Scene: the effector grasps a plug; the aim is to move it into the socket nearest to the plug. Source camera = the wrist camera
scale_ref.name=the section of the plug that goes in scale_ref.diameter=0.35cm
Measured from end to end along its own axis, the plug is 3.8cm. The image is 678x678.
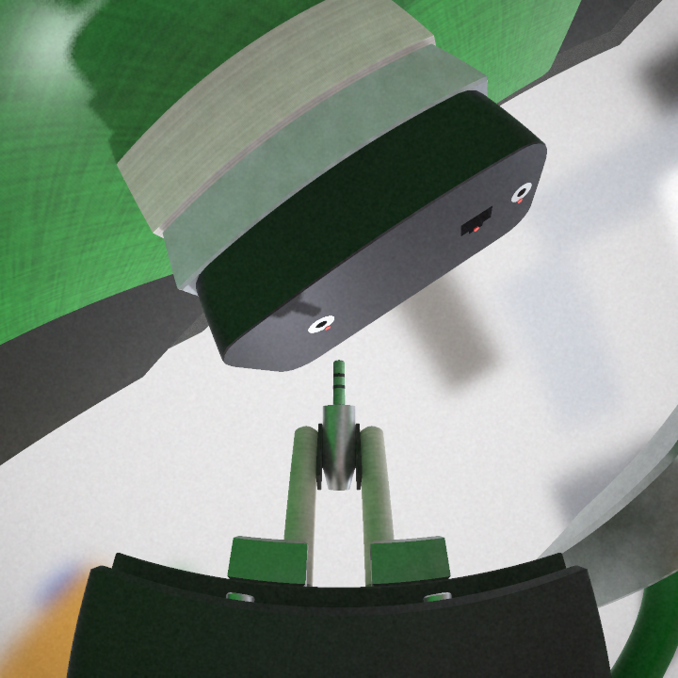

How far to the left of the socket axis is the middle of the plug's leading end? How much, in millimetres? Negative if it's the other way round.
1

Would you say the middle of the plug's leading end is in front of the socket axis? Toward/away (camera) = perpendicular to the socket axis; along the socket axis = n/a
No

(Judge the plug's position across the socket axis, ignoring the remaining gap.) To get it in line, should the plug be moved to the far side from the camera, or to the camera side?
To the camera side, 3 mm.

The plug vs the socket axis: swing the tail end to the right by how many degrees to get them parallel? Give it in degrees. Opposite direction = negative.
28

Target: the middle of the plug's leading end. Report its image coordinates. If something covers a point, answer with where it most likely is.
x=338, y=360

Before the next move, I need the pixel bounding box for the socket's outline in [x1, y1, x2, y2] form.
[315, 320, 327, 328]

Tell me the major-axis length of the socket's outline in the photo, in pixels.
13

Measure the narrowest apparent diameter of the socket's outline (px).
5

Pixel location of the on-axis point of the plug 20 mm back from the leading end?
x=338, y=426

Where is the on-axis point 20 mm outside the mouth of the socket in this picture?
x=352, y=380

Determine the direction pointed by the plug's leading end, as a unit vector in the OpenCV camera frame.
[0.00, -0.95, 0.32]

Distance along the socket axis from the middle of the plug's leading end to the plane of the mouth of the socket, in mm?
12 mm

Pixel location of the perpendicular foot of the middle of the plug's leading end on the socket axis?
x=339, y=357

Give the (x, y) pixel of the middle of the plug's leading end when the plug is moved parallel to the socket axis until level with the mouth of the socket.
x=321, y=328
